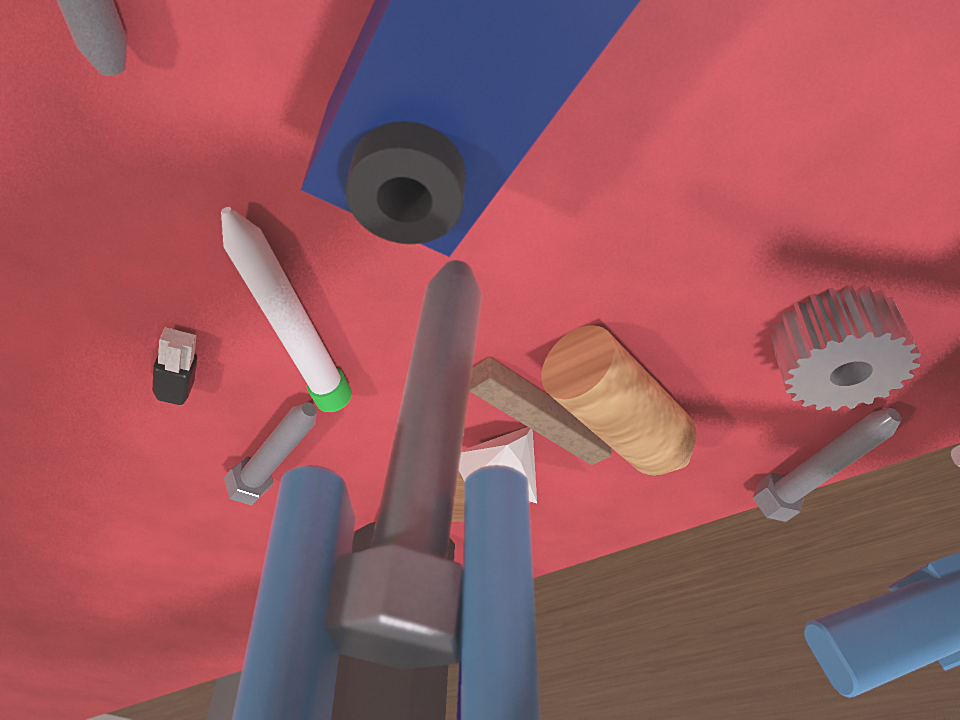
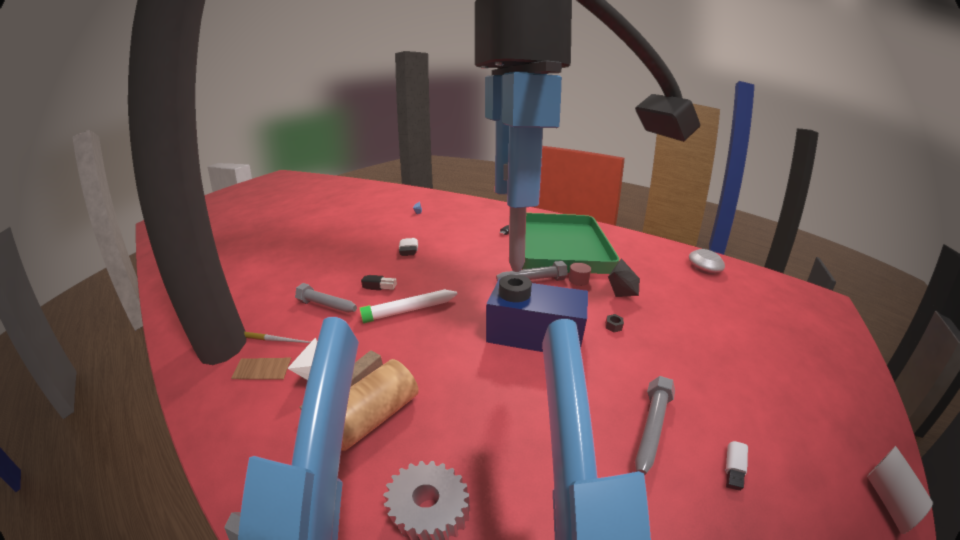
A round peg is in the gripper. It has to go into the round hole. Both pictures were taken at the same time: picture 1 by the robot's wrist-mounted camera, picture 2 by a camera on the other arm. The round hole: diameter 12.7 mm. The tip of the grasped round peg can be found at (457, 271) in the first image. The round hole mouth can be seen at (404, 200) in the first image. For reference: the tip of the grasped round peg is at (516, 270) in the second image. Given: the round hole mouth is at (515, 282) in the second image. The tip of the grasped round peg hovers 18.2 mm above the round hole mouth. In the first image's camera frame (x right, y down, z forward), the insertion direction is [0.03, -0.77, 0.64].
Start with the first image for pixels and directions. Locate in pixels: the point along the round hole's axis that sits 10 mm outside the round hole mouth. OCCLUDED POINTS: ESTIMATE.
(399, 229)
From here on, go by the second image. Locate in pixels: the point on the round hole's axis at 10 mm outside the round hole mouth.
(516, 271)
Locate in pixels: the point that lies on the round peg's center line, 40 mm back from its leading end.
(517, 218)
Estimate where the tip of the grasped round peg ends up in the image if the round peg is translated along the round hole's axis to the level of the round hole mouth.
(515, 291)
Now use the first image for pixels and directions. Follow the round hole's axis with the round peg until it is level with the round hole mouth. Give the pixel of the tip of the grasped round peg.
(461, 217)
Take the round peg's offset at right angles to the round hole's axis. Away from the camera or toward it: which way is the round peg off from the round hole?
away
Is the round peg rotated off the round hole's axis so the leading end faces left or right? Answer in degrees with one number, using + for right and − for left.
4
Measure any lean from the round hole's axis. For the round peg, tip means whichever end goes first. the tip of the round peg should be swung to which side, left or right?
left
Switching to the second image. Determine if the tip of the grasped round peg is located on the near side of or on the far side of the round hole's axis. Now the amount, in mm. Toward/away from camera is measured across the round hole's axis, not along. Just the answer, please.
Near side, 13.5 mm
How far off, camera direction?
13.5 mm too close to the camera.
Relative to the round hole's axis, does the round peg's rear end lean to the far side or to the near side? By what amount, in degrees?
Far side, 4°
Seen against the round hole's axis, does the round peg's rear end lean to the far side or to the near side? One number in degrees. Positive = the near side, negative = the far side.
-4
